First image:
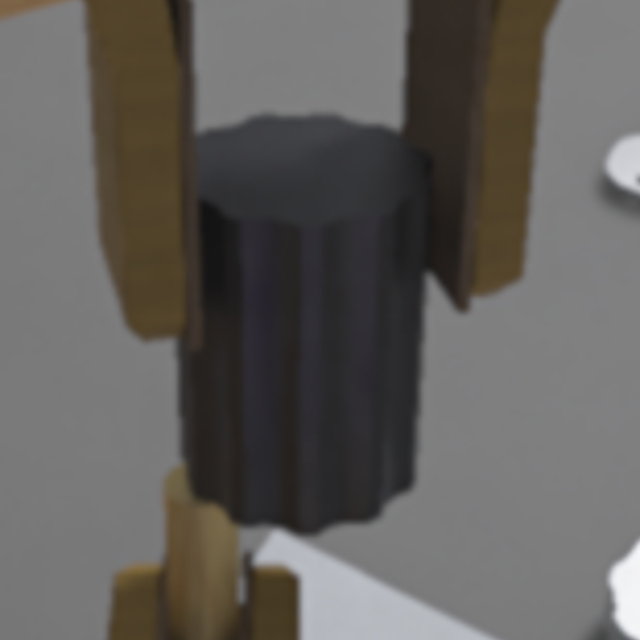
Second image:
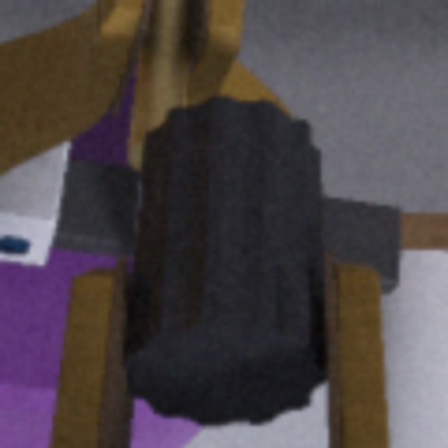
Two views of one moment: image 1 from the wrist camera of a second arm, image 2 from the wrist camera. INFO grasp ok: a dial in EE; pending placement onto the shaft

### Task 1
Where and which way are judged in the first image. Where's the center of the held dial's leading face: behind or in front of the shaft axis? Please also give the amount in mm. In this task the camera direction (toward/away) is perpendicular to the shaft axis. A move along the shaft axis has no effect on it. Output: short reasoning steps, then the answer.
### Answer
The first image: leading end at [299, 459], shaft at [200, 482]
The second image: leading end at [231, 153], shaft at [155, 157]
Let g be the gap along the axis, d the offset away from the first image's camera, and s the offset to the right in the first image
s ≈ 6.8 mm
In the first image it looks 1.3 mm out along the axis: 0.79 g + 0.61 d - 0.03 s = 1.3
In the second image it looks -0.9 mm out along the axis: 0.79 g - 0.61 d + 0.06 s = -0.9
Solving: g = 0.1 mm, d = 2.3 mm
=> 2.3 mm behind
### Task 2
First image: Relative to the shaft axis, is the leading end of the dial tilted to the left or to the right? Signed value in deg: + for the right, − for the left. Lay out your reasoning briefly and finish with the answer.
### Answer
Leading end at [299, 459]
20 mm back along its center line: [302, 200]
If it were straight, that would be at [302, 200]
The difference has a component of 0.0 px to the left
At about 15.93 px/mm, that's 0.0 / 15.93 = 0.0 mm
Its rear end leans asin(0.0 / 20) = 0° that way
=> 0
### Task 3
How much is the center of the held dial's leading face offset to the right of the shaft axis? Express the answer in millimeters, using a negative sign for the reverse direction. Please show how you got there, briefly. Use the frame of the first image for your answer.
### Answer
Leading end at [299, 459], shaft at [200, 482]
Gap along the axis ≈ 0.1 mm
Pushed straight on, it lands at [299, 460]
Its miss has a component of 99.2 px to the right
Scale that way ≈ 14.65 px/mm
Offset = 99.2 / 14.65 = 6.8 mm
=> 6.8
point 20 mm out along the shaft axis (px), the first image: [193, 219]
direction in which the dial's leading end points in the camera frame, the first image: [-0.01, 0.89, 0.46]
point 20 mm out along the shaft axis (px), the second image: [138, 354]
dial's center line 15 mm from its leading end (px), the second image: [226, 295]
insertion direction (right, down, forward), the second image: [-0.01, -0.67, 0.74]
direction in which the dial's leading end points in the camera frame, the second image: [-0.01, -0.67, 0.74]
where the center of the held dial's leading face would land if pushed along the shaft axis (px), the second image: [231, 152]
